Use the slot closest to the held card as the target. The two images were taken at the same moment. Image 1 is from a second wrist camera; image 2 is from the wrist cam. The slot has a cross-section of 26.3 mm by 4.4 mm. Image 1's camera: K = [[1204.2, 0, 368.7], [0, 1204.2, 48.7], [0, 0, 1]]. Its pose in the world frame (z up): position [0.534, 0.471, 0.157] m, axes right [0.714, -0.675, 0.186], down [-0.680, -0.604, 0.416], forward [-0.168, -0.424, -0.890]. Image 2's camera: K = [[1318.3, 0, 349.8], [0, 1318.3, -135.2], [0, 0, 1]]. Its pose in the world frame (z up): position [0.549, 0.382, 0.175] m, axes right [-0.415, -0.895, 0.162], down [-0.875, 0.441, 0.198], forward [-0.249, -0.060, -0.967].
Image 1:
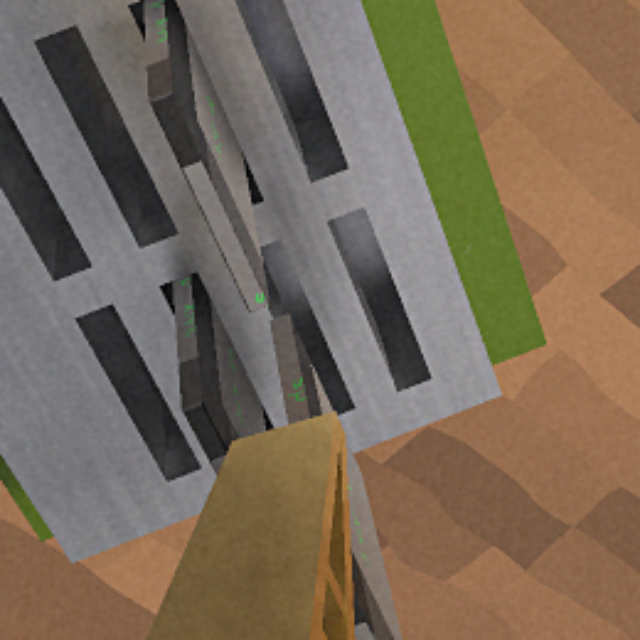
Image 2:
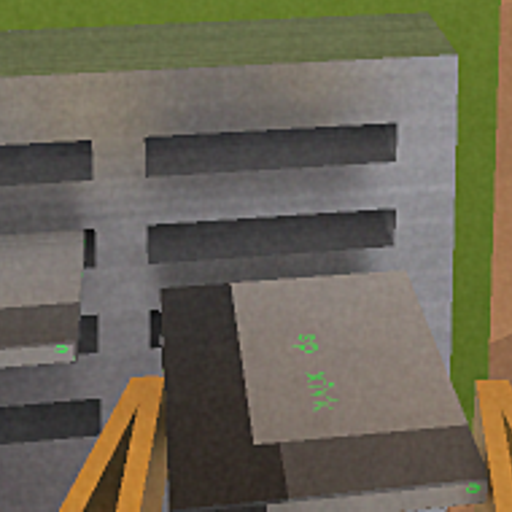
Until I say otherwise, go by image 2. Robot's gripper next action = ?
It's lined up and straight, so slide it straight in.
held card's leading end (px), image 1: (317, 399)
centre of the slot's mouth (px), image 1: (301, 334)
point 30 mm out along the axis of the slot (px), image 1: (346, 539)
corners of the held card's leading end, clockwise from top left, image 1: (269, 319), (288, 311), (361, 473), (343, 480)
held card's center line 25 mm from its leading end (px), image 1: (359, 593)
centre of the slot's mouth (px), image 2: (273, 235)
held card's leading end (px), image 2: (284, 287)
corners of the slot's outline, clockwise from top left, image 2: (146, 224), (395, 208), (395, 246), (147, 264)
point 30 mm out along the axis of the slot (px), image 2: (311, 404)
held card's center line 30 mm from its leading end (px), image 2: (329, 490)
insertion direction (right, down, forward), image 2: [-0.16, -0.20, 0.97]
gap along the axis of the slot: 11.1 mm
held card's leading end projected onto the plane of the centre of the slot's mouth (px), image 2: (272, 234)
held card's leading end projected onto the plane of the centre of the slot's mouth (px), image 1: (303, 333)
